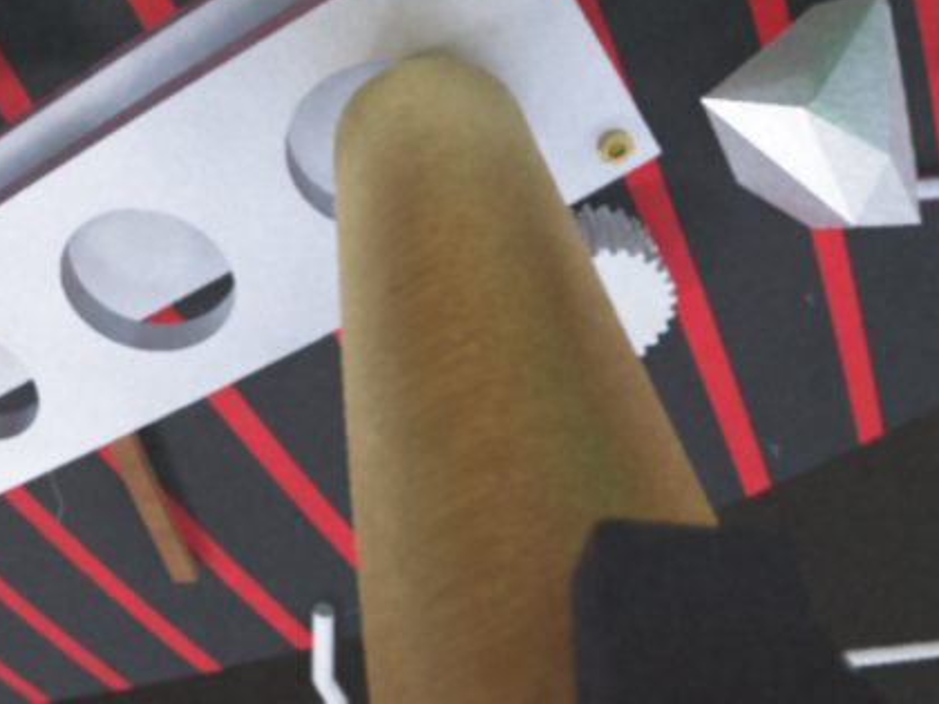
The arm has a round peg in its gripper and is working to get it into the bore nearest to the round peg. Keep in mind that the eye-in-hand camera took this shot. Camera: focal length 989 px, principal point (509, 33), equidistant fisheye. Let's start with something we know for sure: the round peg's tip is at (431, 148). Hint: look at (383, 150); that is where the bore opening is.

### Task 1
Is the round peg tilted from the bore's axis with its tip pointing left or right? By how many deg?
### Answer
1° left
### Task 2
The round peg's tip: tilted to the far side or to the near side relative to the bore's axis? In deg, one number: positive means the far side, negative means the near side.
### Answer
+4
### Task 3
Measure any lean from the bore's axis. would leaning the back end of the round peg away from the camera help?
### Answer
yes
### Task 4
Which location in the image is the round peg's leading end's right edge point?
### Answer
(527, 134)
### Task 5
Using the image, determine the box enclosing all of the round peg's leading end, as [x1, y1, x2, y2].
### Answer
[332, 56, 527, 233]
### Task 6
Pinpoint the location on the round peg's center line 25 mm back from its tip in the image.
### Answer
(453, 239)
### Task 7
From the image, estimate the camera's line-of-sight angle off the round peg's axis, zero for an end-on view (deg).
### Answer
27
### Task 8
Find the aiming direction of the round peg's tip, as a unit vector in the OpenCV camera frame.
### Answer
[-0.18, -0.33, 0.93]
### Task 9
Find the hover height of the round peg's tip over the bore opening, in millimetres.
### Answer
1
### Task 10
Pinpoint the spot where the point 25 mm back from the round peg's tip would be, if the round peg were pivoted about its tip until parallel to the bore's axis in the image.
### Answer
(450, 251)
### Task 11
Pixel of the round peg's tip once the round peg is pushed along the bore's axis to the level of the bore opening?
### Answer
(430, 144)
